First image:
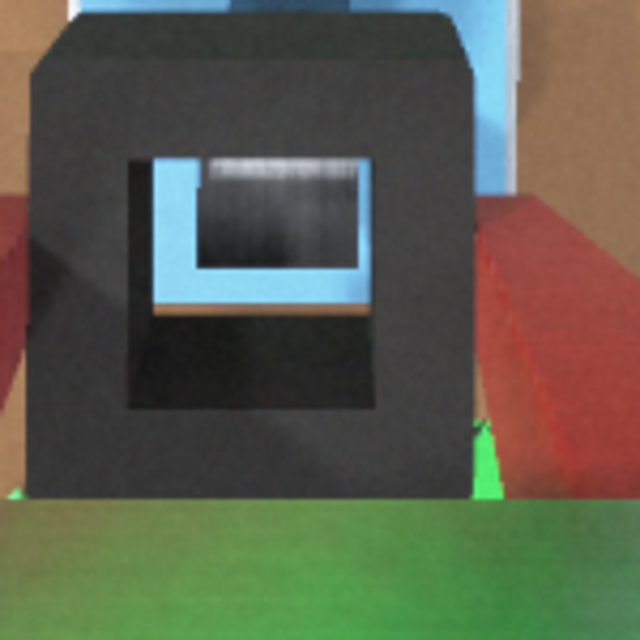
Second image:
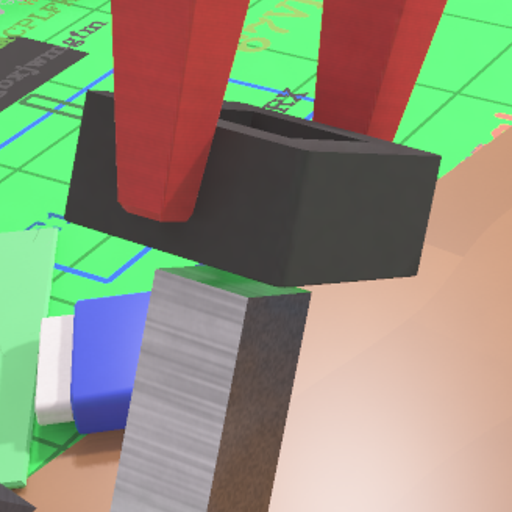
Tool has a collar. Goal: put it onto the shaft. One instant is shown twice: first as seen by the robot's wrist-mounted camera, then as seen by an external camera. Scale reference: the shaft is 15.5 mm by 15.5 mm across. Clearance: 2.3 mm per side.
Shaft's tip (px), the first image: [277, 188]
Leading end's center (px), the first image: [261, 205]
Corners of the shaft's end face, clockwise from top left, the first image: [198, 107], [358, 107], [357, 269], [196, 269]
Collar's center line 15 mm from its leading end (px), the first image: [253, 270]
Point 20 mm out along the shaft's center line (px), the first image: [270, 273]
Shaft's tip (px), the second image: [235, 280]
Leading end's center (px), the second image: [246, 249]
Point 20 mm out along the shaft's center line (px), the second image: [262, 138]
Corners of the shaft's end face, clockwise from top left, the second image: [155, 268], [222, 264], [312, 291], [248, 297]
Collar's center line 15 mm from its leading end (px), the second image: [267, 143]
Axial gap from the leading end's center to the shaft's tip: 4.4 mm
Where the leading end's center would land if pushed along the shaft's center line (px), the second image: [240, 279]
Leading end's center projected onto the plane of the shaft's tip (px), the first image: [263, 188]

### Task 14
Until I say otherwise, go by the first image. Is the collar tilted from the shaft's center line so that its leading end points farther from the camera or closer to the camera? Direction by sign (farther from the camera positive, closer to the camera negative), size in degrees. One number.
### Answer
0

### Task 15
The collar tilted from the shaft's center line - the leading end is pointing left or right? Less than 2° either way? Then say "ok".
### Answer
ok

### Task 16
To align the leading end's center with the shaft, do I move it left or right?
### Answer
Right

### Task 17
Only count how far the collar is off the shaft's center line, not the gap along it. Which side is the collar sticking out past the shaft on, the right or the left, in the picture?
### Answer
left

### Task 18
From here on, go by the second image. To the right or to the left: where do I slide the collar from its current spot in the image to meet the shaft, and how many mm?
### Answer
To the left, 0.7 mm

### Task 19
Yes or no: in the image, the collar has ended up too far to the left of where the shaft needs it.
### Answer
No
